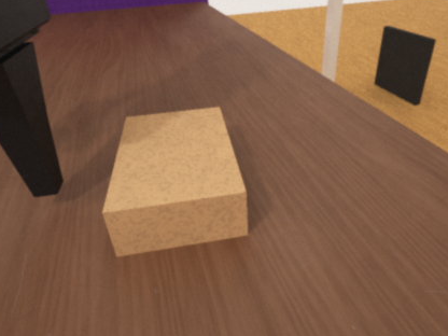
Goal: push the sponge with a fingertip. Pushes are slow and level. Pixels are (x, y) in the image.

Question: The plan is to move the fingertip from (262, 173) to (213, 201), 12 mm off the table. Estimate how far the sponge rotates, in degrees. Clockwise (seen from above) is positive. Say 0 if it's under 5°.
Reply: 21
